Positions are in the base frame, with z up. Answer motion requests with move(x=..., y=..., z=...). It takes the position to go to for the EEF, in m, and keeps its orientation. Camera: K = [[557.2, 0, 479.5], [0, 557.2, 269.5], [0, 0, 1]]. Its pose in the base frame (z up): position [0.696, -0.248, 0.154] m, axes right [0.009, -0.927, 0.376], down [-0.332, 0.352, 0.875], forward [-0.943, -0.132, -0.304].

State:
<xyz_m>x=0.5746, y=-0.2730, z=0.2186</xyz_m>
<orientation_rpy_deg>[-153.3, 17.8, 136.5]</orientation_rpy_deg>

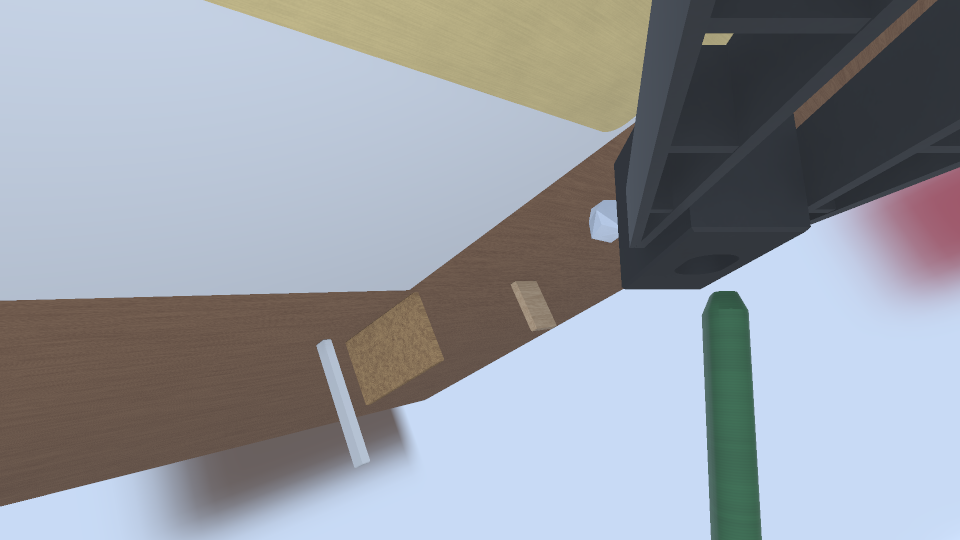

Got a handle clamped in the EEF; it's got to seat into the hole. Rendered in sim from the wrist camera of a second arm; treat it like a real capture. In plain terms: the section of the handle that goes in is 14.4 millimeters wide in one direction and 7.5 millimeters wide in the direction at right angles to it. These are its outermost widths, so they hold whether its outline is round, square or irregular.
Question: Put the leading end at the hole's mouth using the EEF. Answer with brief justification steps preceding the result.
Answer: Now at x=0.5746, y=-0.2730, z=0.2186
Move by x=-0.0058, y=-0.0029, z=-0.0079
x: 0.5746 - 0.0058 = 0.5688
y: -0.2730 - 0.0029 = -0.2759
z: 0.2186 - 0.0079 = 0.2107
So: move(x=0.5688, y=-0.2759, z=0.2107)
